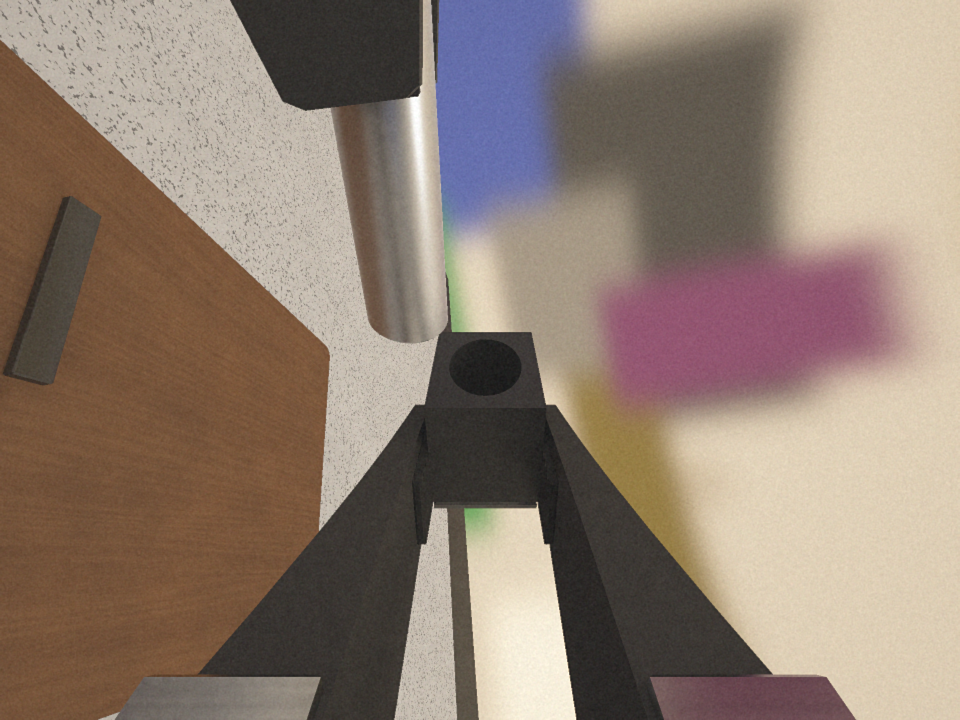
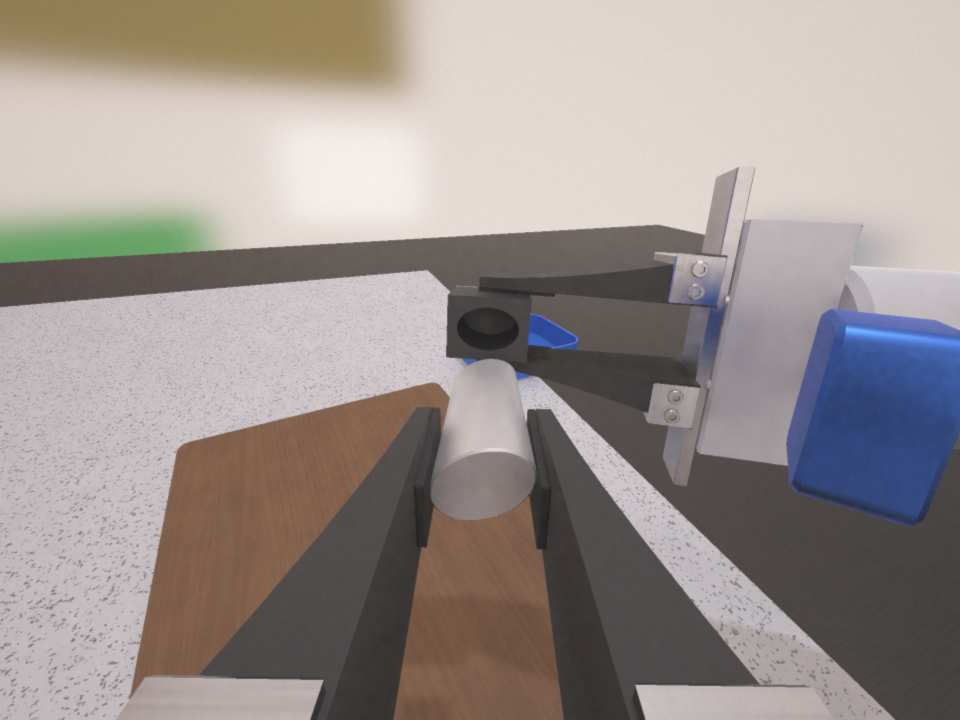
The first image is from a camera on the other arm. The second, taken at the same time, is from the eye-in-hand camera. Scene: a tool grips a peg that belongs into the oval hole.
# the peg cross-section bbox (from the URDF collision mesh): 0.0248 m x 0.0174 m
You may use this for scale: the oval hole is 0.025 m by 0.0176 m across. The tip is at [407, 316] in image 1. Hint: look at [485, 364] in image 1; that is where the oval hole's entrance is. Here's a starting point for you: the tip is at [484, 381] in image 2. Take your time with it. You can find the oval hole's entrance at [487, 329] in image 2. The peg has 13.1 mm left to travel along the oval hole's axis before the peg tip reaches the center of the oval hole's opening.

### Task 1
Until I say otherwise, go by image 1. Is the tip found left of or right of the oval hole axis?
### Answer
Left
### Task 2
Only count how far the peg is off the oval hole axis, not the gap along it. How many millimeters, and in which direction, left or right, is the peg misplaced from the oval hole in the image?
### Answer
18 mm, left
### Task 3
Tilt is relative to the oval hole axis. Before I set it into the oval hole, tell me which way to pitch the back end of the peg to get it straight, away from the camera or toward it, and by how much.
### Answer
Away from the camera by 2°
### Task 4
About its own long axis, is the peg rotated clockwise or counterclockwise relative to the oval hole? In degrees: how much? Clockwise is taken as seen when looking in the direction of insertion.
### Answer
Counterclockwise, 23 degrees
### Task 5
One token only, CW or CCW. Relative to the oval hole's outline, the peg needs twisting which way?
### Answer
CW
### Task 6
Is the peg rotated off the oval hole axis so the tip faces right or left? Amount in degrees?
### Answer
0 degrees
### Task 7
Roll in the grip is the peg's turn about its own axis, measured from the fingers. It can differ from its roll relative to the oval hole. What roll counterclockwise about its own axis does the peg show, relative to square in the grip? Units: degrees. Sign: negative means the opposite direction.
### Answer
21
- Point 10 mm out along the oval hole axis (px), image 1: [485, 328]
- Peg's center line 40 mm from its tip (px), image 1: [384, 112]
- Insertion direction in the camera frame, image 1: [0.00, 0.85, 0.52]
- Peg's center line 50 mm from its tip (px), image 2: [483, 445]
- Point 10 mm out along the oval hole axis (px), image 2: [486, 335]
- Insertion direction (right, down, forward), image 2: [0.04, -0.27, 0.96]
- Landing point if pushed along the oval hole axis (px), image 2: [485, 371]
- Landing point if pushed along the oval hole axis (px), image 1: [413, 364]
